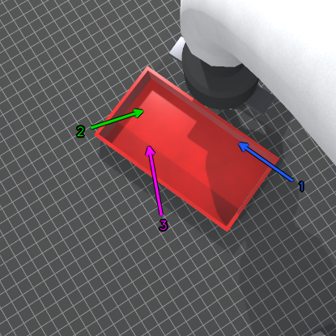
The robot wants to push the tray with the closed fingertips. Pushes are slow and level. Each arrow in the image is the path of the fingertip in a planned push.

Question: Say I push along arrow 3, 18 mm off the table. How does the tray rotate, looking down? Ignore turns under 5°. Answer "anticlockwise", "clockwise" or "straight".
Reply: clockwise
